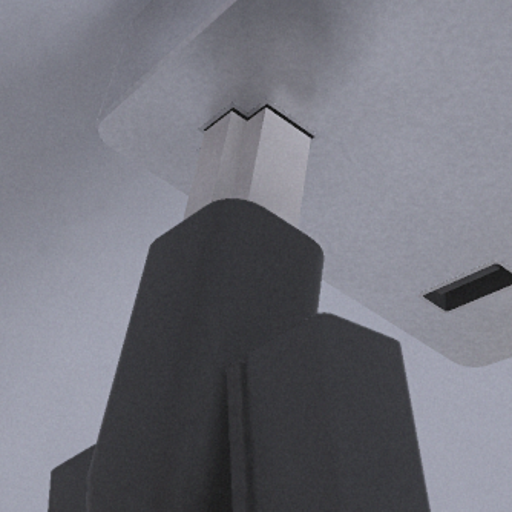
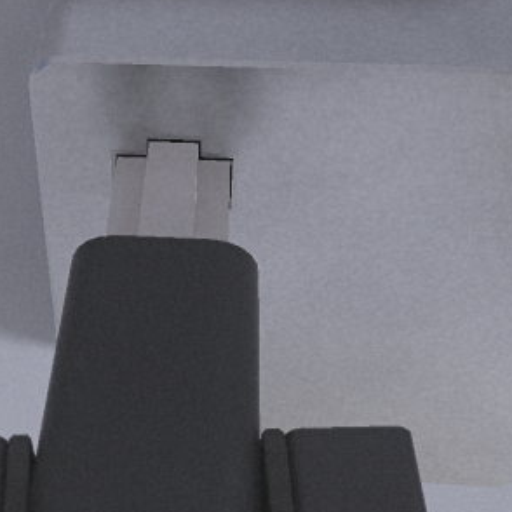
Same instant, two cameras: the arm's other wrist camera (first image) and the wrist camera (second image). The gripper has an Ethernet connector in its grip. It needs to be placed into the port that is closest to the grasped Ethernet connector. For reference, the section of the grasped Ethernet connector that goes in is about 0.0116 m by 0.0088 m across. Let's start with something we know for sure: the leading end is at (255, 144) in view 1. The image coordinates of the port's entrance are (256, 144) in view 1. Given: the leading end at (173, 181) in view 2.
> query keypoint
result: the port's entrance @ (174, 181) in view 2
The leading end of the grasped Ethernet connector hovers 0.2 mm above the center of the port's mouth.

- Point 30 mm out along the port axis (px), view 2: (153, 419)
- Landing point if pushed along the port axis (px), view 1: (255, 143)
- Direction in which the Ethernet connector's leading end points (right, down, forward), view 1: [0.20, -0.73, 0.65]
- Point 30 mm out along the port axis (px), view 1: (210, 379)
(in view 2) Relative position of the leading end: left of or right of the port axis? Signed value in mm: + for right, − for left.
0.0
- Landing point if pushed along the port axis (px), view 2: (173, 180)
